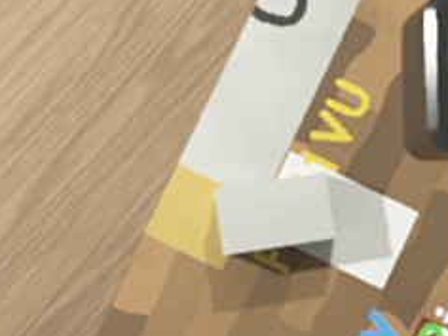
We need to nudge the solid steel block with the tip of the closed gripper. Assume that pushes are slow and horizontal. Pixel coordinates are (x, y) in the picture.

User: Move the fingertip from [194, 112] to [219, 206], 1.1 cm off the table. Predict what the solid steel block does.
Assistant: It slides, and turns counterclockwise by about 30° (seen from above).
